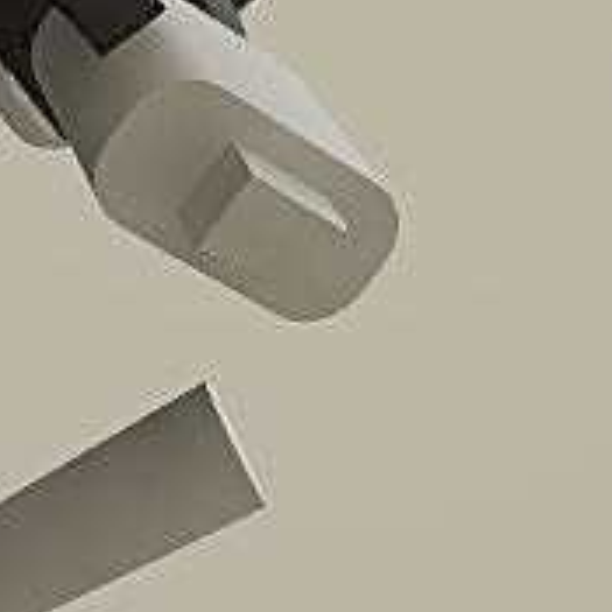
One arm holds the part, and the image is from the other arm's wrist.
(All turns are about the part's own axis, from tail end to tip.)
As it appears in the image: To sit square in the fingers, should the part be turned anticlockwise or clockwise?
clockwise
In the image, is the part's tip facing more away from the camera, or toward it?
toward
